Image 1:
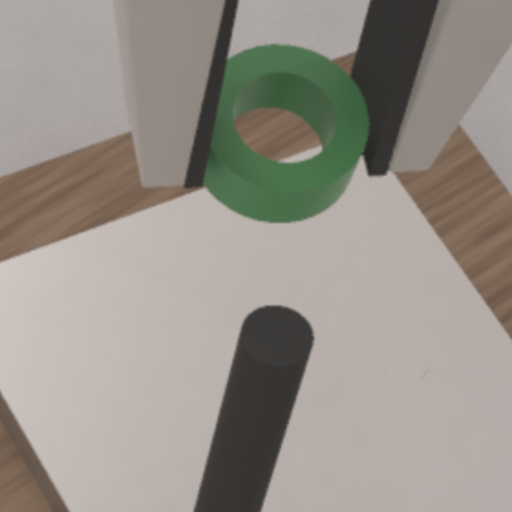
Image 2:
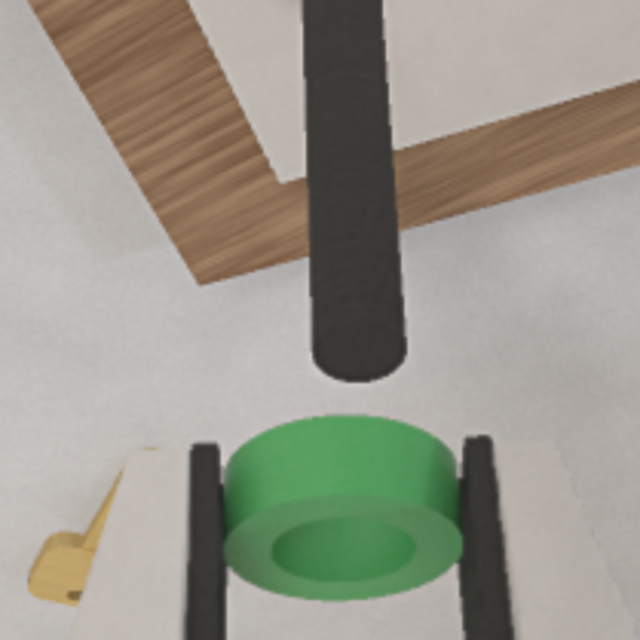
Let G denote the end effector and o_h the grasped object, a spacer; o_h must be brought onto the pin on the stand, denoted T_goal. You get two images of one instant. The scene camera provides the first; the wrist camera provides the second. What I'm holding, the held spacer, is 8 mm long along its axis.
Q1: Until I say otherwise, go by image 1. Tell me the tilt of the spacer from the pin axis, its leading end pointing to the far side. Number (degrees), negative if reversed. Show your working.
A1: Leading end at [272, 151]
10 mm back along its center line: [288, 107]
If it were straight, that would be at [286, 97]
The difference has a component of 8.4 px to the near side
At about 6.24 px/mm, that's 8.4 / 6.24 = 1.3 mm
Its back end leans asin(1.3 / 10) = 7° that way, so its leading end points to the far side
Answer: 7
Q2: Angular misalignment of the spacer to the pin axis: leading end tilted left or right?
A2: Left
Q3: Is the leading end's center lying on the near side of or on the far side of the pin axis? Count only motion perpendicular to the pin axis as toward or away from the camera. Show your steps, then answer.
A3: Image 1: leading end at [272, 151], pin at [277, 335]
Image 2: leading end at [340, 473], pin at [359, 351]
Let g be the gap along the axis, d the offset away from image 1's camera, and s the offset to the right in image 1
s ≈ -6.8 mm
In image 1 it looks 22.0 mm out along the axis: 0.6 g + 0.8 d + 0.02 s = 22.0
In image 2 it looks 10.7 mm out along the axis: 0.75 g - 0.6 d + 0.28 s = 10.7
Solving: g = 24.3 mm, d = 9.4 mm
Answer: Far side
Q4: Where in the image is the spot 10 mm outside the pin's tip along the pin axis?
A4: [290, 290]
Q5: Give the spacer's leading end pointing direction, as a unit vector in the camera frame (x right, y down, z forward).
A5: [-0.06, 0.33, 0.94]
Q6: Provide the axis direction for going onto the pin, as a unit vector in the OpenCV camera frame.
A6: [-0.05, 0.46, 0.89]
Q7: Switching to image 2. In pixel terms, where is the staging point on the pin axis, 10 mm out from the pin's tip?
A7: [363, 426]
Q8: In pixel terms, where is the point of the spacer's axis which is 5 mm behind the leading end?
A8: [342, 522]
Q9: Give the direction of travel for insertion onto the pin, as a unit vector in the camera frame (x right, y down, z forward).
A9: [-0.02, -0.82, 0.57]
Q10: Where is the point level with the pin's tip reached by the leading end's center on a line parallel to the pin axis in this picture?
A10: [332, 276]
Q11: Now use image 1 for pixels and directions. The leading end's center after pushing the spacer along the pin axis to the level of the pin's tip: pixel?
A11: [243, 269]
